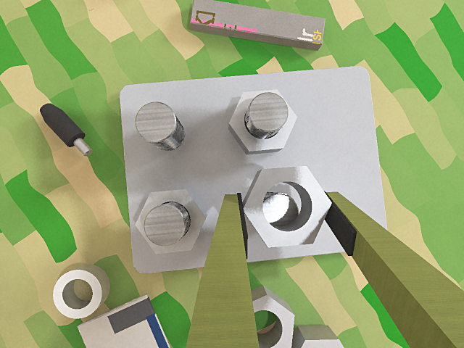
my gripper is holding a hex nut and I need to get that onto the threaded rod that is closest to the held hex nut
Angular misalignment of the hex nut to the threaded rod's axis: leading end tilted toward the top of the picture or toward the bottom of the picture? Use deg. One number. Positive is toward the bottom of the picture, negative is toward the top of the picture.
0.0
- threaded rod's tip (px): [279, 213]
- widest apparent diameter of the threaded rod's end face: 39 px
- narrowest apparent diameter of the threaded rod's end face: 38 px
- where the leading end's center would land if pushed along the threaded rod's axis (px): [278, 204]
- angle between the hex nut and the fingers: 24.0°

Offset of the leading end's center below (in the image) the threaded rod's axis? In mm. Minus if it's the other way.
-4.6
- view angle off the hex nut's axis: 11.4°
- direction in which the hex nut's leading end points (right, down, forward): [-0.04, 0.05, 1.00]
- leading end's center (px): [279, 204]

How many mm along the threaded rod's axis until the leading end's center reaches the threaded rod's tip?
Hard to tell when looking along the axis: probably 0 to 7 mm. A side view would settle it.
